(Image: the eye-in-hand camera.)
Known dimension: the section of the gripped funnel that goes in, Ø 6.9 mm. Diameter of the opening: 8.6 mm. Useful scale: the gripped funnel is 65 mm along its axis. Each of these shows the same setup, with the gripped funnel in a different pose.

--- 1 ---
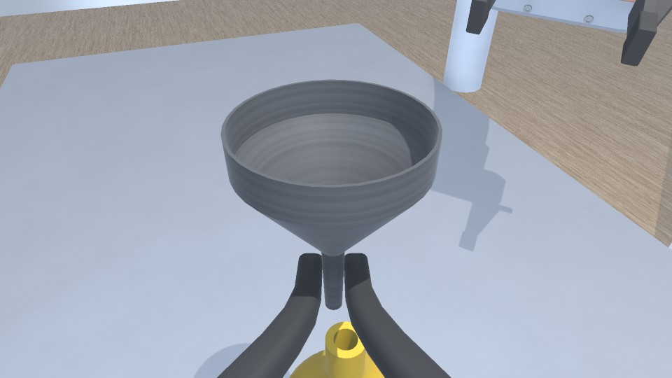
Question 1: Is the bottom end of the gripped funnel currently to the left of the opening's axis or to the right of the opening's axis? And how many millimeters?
4 mm left
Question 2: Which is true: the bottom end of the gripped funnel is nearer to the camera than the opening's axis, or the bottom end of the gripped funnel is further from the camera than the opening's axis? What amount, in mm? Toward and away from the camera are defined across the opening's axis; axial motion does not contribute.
1 mm further
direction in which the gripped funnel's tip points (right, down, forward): [0.00, 0.80, 0.60]
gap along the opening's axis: 19 mm

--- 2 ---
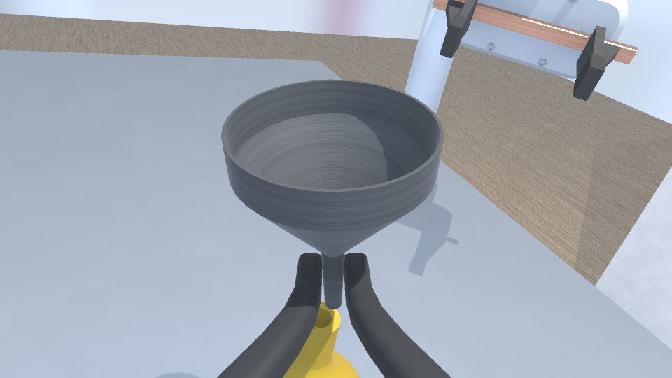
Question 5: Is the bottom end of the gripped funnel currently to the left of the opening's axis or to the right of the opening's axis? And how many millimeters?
3 mm right
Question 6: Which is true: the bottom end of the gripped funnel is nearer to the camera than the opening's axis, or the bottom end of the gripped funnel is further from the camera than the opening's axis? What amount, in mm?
2 mm nearer
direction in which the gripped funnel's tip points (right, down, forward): [0.00, 0.79, 0.61]
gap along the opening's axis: 10 mm

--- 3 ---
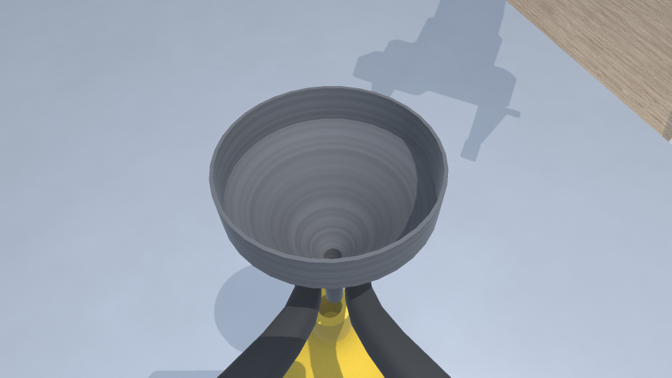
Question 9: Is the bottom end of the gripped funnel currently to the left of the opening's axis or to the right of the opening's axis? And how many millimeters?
2 mm right
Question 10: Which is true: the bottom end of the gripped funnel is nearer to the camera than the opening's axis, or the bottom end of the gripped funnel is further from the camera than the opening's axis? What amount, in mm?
0 mm
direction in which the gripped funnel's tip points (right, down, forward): [0.02, 0.64, 0.77]
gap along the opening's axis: 9 mm

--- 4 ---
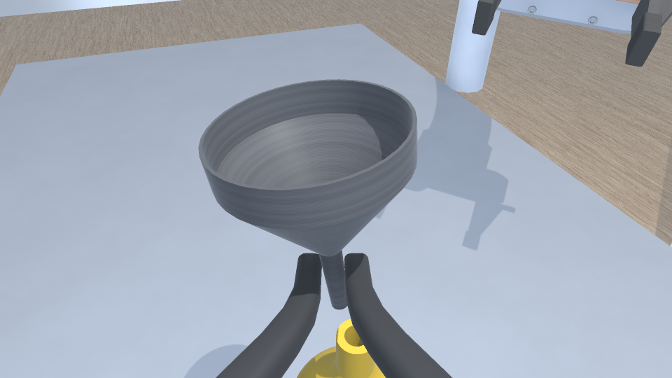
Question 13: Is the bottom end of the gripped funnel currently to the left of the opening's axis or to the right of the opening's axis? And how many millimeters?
6 mm left
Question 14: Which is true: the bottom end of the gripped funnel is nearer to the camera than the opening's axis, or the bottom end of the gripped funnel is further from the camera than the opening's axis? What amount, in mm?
2 mm nearer
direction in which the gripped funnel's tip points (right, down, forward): [0.12, 0.79, 0.59]
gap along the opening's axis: 20 mm

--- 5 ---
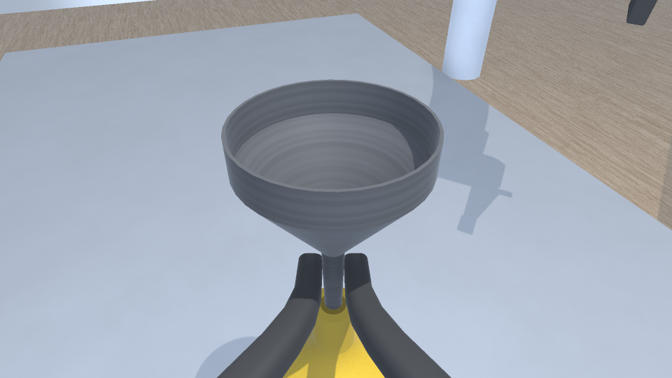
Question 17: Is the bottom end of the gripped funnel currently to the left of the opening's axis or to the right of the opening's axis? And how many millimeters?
0 mm
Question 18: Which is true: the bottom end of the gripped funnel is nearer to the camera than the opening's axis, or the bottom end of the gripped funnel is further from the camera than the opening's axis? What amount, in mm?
0 mm
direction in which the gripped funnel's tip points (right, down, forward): [0.00, 0.79, 0.61]
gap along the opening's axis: 0 mm

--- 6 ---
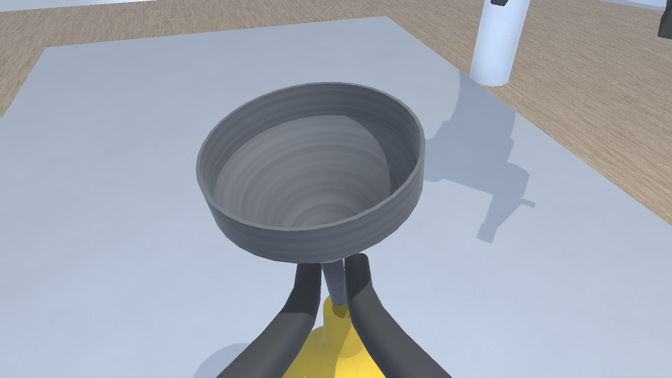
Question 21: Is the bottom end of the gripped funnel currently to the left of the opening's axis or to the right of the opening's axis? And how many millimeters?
2 mm left
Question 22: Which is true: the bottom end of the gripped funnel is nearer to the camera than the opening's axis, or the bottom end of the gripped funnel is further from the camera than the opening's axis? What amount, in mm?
1 mm further
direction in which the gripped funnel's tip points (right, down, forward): [0.11, 0.71, 0.70]
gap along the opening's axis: 4 mm

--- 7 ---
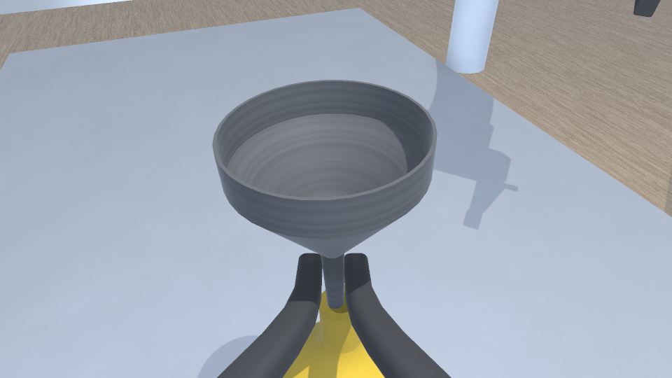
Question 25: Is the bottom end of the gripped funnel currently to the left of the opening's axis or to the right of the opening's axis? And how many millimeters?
2 mm left
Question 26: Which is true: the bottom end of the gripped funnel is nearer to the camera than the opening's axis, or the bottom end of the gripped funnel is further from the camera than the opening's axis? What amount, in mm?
0 mm
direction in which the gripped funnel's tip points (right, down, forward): [0.04, 0.77, 0.63]
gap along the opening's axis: 0 mm

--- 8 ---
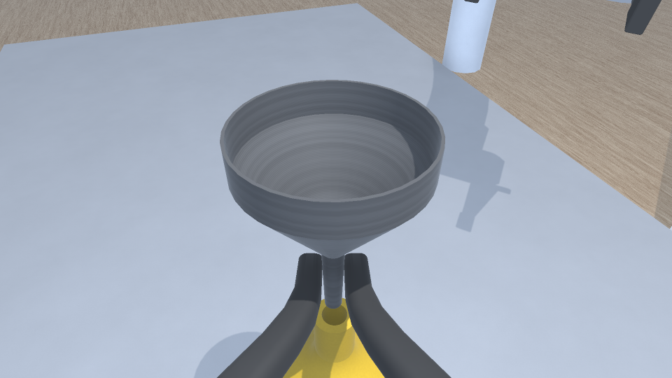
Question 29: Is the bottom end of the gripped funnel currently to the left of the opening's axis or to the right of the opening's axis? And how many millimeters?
0 mm
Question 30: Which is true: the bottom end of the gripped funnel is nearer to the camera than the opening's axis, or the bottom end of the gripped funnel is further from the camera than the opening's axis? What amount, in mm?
0 mm
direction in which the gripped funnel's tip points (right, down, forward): [0.00, 0.77, 0.64]
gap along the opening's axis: 8 mm
